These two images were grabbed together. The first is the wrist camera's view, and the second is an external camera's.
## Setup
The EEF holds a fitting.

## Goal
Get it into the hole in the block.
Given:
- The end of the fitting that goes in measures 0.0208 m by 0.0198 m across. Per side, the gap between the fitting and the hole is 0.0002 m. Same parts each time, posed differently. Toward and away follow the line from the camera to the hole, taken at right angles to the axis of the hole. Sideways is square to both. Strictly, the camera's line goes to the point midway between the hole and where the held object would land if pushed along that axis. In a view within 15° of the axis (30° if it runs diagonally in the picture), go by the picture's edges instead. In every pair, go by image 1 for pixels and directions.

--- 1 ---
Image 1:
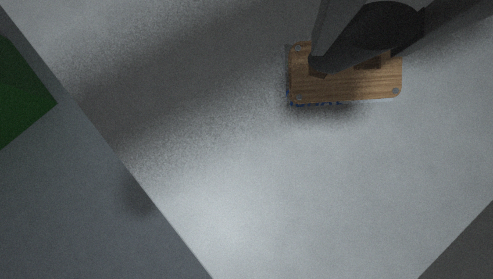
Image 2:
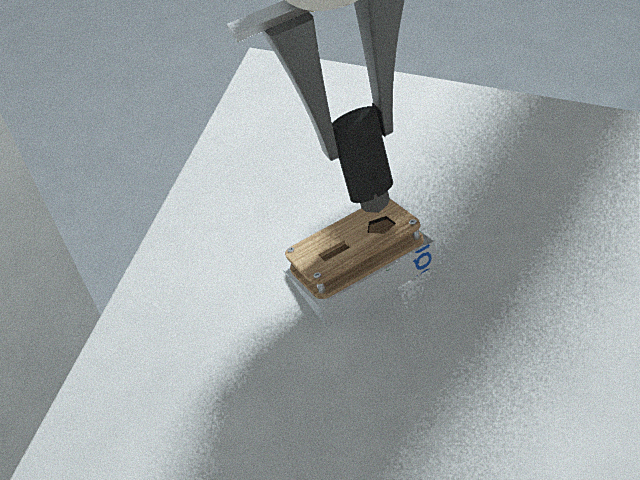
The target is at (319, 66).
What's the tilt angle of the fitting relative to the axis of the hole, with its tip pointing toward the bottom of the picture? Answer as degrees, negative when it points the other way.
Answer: 0
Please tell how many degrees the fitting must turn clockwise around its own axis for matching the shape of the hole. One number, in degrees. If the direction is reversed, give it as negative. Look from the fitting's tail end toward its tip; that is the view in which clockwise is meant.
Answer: 0
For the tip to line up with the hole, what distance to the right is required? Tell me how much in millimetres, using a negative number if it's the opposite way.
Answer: 0.1
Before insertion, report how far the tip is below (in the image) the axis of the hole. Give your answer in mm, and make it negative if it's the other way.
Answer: -0.1
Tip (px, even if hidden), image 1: (325, 61)
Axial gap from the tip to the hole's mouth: 16.8 mm

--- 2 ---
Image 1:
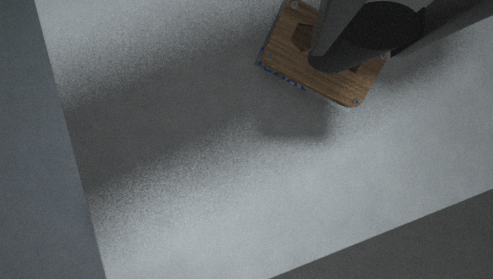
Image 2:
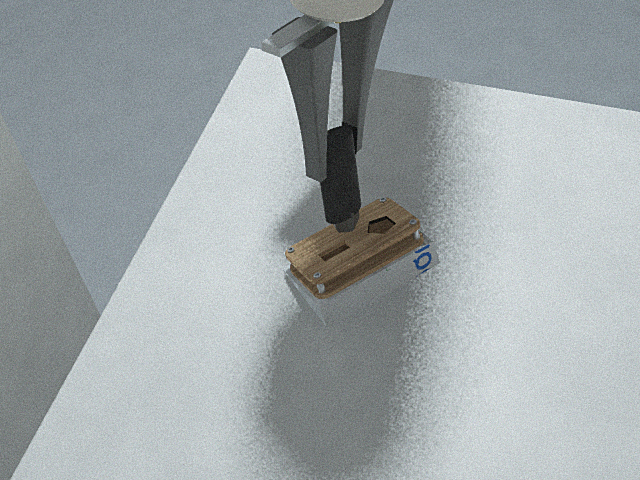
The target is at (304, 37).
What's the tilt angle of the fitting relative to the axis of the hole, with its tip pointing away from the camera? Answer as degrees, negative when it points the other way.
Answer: 2
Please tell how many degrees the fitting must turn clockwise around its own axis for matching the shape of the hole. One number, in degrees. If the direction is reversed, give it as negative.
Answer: 25
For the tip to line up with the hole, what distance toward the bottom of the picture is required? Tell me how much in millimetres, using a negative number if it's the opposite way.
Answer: -23.3
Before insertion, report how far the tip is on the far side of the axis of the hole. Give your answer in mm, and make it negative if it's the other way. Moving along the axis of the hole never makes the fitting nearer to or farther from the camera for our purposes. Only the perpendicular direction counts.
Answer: 5.2
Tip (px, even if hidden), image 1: (325, 61)
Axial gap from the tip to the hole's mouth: 6.4 mm

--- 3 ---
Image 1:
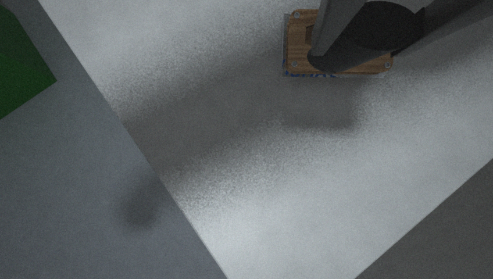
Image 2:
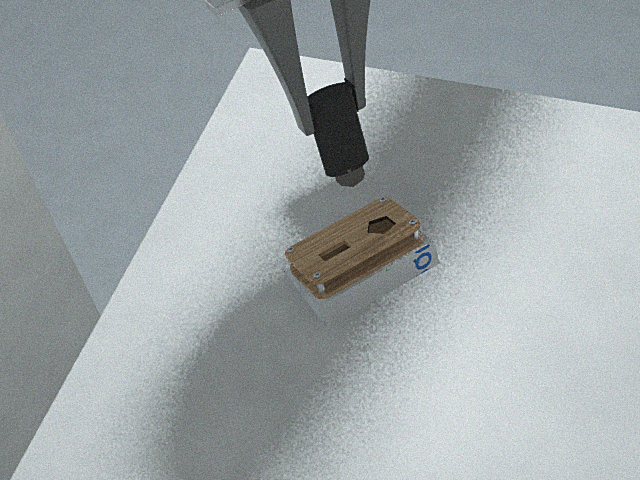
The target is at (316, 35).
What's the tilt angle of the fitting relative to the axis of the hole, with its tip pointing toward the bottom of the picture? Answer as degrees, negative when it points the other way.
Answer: 0
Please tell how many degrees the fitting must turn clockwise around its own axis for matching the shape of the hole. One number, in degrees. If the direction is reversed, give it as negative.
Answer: -6
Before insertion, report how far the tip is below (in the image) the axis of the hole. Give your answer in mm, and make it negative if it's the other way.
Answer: 27.1
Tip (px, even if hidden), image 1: (325, 61)
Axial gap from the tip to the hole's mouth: 26.6 mm

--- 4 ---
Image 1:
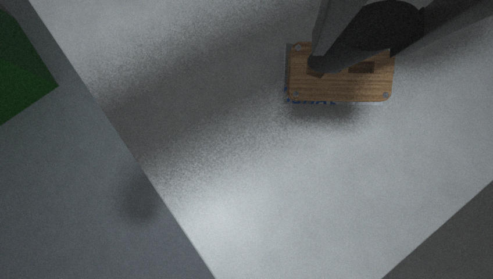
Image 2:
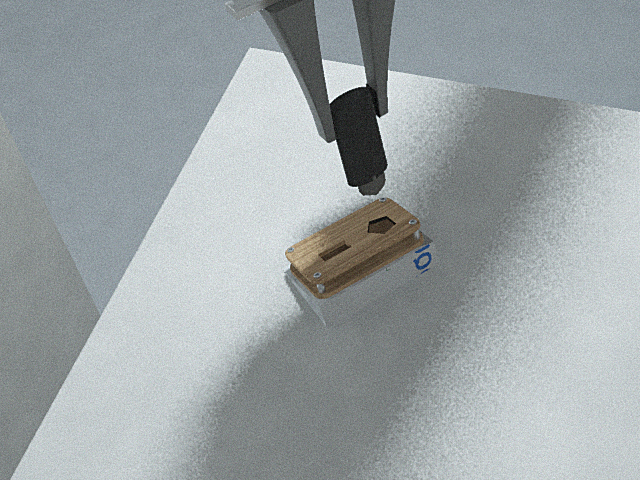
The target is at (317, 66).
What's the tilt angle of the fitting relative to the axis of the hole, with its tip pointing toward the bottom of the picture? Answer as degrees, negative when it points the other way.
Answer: 0
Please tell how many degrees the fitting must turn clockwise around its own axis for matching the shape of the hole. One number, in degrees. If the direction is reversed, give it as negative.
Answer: 12
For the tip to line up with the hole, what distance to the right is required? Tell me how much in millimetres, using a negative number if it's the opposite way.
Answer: 1.4
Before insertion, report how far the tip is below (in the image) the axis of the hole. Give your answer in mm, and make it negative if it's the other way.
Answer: 2.2
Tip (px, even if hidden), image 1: (325, 61)
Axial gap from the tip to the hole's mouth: 29.5 mm
